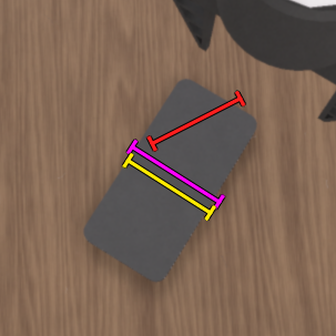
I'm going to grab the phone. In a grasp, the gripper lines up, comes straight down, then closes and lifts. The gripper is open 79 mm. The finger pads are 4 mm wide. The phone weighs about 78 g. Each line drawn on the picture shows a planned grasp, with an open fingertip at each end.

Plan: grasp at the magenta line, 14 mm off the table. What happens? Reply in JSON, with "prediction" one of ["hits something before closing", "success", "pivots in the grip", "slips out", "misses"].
{"prediction": "misses"}
